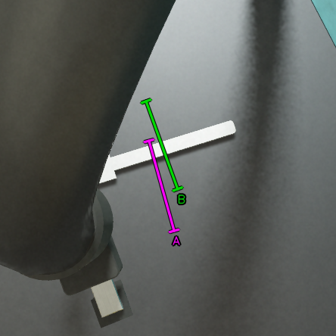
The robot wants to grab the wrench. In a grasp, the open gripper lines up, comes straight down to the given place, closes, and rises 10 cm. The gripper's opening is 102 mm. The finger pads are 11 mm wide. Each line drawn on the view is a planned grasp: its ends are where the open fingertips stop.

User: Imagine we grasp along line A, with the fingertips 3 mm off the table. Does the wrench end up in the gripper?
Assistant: Yes
